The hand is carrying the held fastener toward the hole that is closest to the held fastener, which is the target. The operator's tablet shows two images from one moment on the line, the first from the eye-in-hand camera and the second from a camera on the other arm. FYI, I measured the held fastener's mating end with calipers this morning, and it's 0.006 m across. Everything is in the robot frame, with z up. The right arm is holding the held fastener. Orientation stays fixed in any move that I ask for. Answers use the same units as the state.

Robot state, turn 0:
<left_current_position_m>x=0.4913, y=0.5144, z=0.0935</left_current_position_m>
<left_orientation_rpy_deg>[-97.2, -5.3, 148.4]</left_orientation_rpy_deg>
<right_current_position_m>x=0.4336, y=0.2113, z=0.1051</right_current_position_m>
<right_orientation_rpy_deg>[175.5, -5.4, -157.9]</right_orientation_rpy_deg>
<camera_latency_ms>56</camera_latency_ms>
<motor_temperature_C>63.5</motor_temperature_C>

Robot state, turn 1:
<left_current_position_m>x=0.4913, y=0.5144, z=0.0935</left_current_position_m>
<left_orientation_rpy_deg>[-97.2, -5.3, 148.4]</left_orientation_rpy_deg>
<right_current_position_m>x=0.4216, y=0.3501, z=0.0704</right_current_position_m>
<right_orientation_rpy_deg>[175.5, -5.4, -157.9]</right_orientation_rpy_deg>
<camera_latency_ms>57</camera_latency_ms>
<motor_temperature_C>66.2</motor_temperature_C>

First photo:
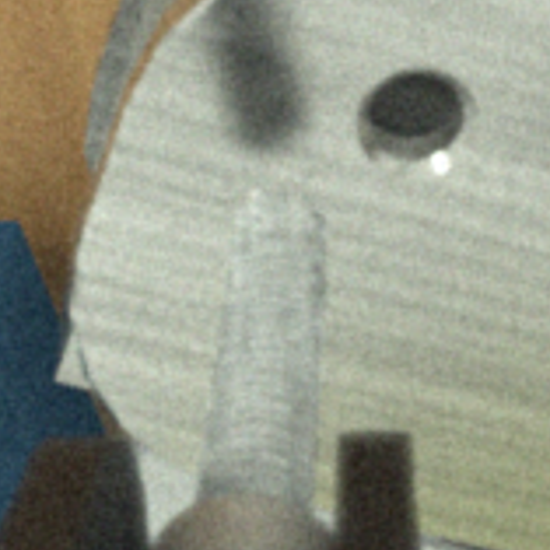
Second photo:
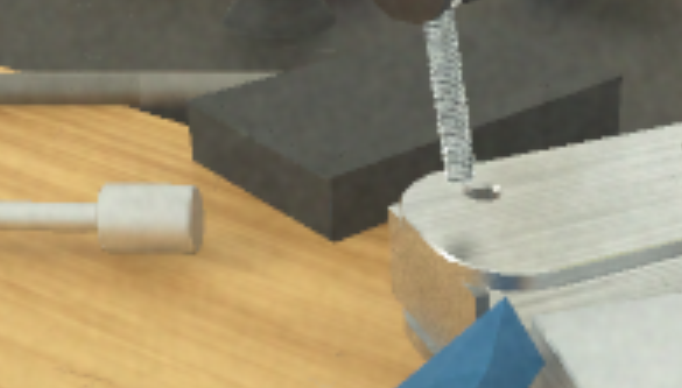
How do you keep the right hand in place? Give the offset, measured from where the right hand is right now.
x=0.0000, y=0.0000, z=0.0000
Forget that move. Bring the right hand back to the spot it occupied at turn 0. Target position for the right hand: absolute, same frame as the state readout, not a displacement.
x=0.4336, y=0.2113, z=0.1051
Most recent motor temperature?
66.2 C
